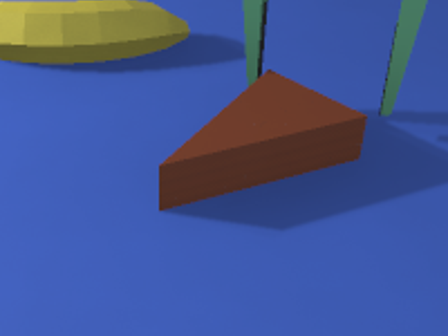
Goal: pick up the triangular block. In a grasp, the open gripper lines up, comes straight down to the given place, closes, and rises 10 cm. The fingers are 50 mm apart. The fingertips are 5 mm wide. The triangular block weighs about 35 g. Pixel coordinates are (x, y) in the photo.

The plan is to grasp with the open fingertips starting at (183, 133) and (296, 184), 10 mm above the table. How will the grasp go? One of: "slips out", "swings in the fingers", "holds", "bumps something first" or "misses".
holds
